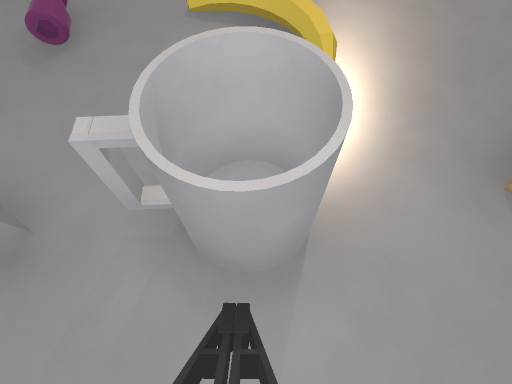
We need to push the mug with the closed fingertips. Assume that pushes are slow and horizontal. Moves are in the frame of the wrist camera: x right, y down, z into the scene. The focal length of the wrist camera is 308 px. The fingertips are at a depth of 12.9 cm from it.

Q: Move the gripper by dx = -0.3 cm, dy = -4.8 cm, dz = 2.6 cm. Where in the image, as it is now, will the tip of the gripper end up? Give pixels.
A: [233, 196]

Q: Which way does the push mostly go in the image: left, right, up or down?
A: up

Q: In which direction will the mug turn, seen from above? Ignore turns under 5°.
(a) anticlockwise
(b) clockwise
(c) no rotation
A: c
